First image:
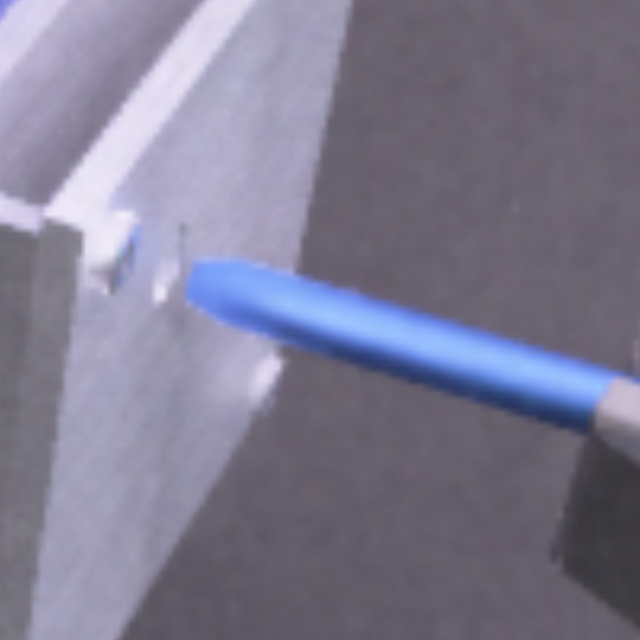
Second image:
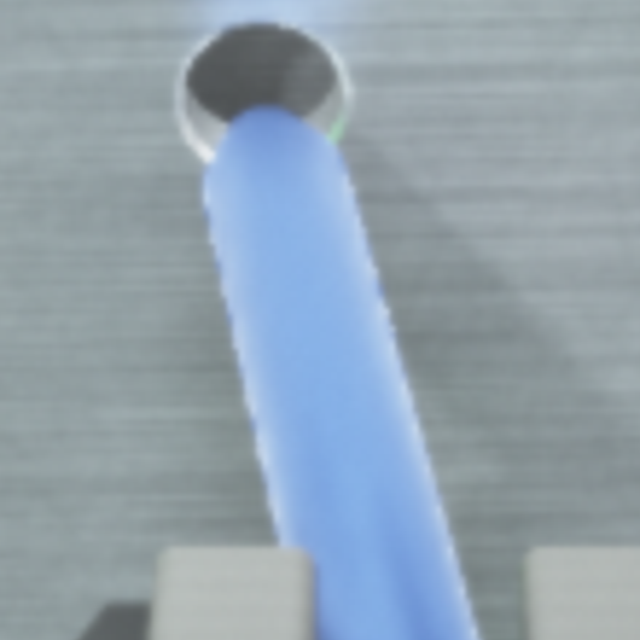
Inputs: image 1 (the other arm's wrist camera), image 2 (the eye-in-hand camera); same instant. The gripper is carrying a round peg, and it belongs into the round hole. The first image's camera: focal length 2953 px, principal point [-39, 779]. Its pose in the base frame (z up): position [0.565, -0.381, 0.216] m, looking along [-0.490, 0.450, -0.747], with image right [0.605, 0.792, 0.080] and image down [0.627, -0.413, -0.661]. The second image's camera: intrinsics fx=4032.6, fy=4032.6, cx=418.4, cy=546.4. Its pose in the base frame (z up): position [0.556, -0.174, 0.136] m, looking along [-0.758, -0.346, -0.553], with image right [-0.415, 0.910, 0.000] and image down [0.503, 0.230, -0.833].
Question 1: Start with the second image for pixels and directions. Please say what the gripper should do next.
Tilt the round peg's back end 5.7° left, pivoting on its tip. Shift the round peg 0.9 mm towards the camera. Then guide it straight in.
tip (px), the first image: [191, 279]
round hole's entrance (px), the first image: [170, 263]
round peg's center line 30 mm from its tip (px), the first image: [540, 385]
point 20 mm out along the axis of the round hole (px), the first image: [396, 343]
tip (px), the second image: [264, 143]
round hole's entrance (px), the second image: [262, 99]
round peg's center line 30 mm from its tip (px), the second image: [374, 580]
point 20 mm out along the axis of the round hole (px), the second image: [275, 359]
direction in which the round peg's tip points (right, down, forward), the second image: [-0.15, -0.57, 0.81]
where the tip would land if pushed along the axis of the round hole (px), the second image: [263, 120]
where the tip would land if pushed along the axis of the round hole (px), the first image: [169, 271]
